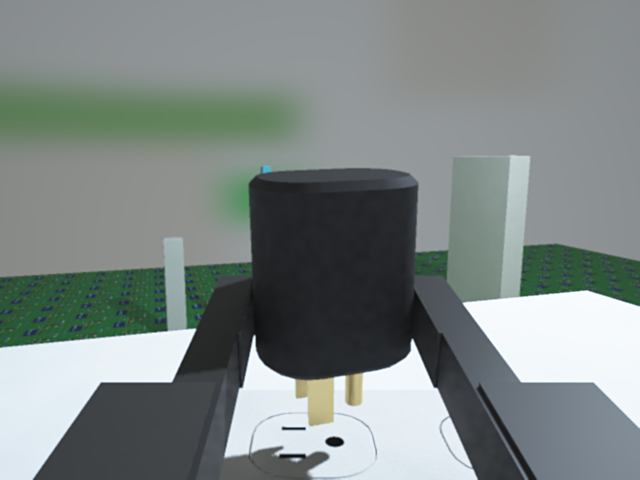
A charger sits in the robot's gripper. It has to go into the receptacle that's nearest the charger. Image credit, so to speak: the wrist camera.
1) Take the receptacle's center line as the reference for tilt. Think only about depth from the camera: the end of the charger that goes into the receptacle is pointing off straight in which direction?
Away from the camera
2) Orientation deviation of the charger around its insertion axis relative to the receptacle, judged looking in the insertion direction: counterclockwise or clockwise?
counterclockwise
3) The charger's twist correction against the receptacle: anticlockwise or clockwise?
The twist correction is clockwise.
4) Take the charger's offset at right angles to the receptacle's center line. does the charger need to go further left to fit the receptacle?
yes
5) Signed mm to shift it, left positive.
5.2 mm
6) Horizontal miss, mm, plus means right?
5.2 mm
